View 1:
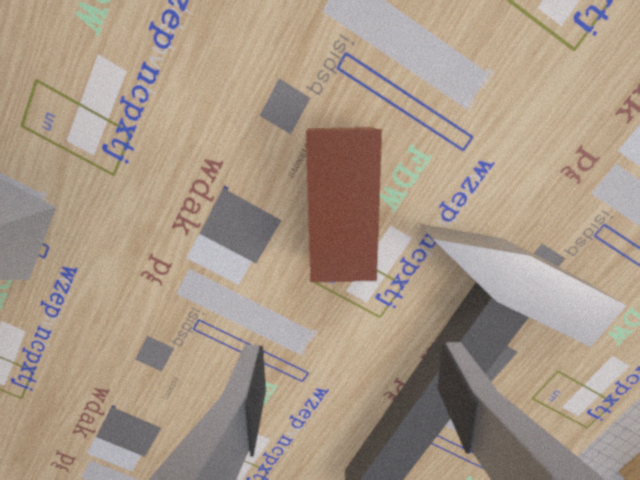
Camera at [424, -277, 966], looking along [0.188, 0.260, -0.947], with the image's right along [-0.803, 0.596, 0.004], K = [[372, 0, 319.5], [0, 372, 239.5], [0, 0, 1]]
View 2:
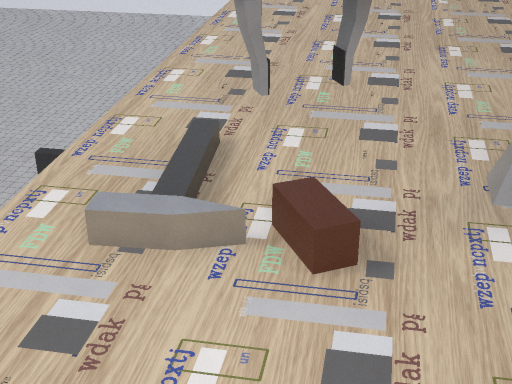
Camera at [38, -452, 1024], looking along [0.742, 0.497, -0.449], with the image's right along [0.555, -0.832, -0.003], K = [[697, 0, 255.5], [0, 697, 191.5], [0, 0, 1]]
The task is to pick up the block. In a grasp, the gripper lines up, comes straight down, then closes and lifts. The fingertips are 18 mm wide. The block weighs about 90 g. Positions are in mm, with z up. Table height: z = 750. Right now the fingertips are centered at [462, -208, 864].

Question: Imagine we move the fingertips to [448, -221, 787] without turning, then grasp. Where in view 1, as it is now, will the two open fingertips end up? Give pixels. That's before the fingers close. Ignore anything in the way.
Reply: [289, 238] and [401, 236]

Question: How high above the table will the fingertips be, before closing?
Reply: 37 mm

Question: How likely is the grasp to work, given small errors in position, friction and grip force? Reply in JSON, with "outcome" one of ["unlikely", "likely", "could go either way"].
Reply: {"outcome": "could go either way"}

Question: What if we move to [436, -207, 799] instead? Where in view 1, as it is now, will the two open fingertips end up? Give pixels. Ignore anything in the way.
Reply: [325, 254] and [443, 253]

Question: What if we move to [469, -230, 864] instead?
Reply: [202, 331] and [383, 329]

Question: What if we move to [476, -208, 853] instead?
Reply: [239, 368] and [396, 366]

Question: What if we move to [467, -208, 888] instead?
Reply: [238, 435] and [450, 432]
